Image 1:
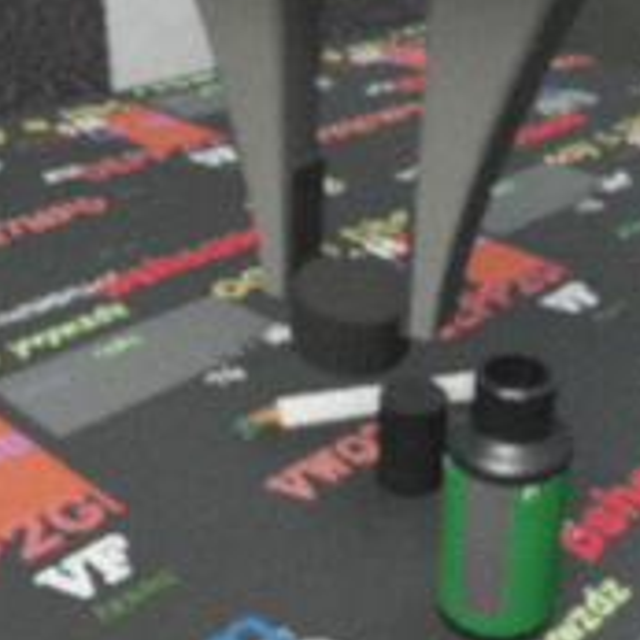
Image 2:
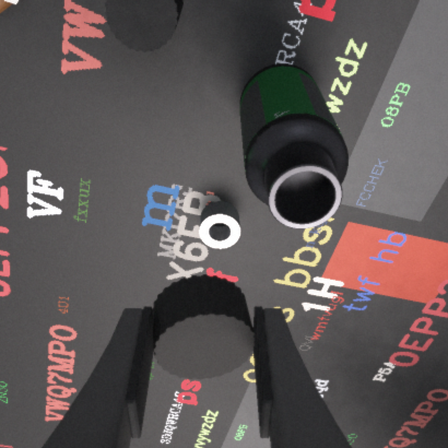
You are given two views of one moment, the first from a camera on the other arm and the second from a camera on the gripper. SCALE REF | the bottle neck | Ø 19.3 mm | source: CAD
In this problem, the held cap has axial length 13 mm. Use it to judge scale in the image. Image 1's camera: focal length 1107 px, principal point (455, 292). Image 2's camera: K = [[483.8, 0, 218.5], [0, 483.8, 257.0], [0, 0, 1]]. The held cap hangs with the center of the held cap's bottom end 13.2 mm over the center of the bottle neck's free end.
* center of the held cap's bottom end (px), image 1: (350, 339)
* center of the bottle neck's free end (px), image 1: (516, 372)
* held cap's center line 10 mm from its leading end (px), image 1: (354, 300)
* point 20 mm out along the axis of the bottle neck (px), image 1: (523, 293)
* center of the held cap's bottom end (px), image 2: (199, 309)
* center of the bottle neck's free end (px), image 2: (305, 198)
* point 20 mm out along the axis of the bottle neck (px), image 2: (317, 244)
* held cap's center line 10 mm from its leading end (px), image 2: (203, 338)
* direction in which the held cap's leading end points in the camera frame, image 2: [-0.14, -0.65, 0.75]
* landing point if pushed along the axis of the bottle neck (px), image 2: (201, 278)
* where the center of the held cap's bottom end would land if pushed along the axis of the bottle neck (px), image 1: (349, 392)
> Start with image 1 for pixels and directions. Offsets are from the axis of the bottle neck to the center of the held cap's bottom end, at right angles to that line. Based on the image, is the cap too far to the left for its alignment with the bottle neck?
Yes
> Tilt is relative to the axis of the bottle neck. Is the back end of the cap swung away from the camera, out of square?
No
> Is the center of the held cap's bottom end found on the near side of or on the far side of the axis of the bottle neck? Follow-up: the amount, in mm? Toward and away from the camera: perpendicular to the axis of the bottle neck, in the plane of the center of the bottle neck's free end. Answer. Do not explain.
near side, 12 mm
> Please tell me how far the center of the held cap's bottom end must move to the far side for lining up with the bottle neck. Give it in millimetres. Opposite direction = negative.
+12
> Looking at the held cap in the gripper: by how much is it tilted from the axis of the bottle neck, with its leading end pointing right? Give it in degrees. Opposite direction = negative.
-6
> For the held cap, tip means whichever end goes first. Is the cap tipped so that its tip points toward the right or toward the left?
Its tip points toward the left.
